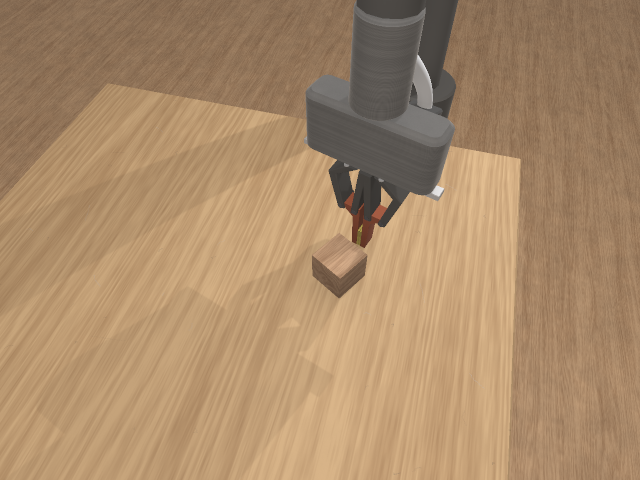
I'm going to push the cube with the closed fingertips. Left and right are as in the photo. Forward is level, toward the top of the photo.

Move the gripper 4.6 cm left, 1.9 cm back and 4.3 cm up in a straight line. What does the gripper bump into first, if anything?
The cube
